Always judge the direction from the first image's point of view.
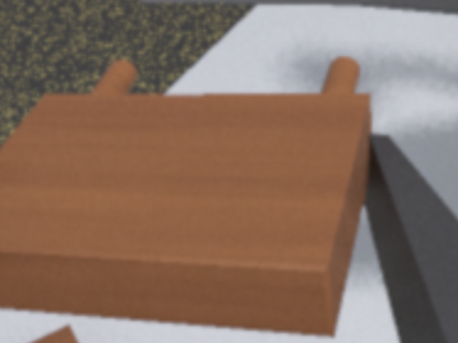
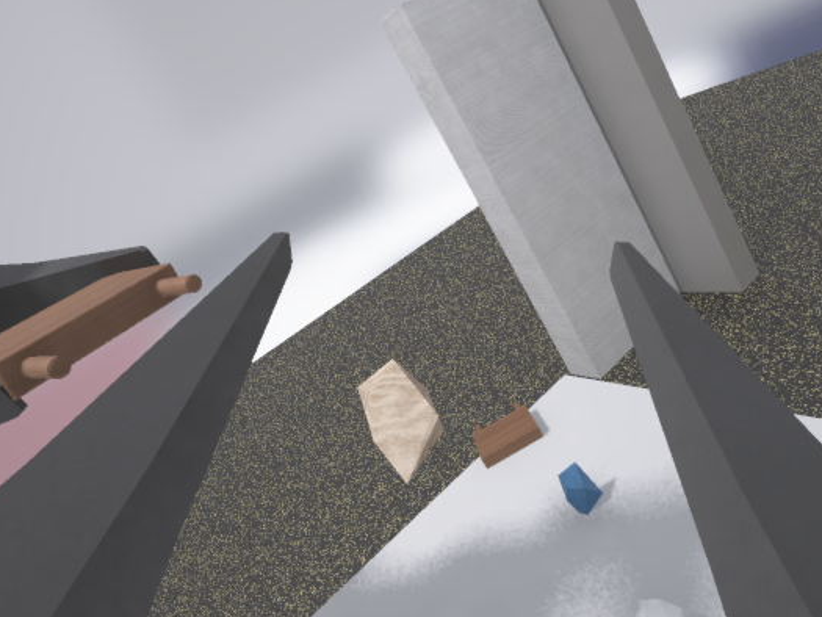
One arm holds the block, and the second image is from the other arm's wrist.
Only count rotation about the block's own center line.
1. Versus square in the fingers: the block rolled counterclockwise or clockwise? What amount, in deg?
10.5° counterclockwise
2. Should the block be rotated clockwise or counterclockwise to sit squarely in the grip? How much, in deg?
10.5° clockwise
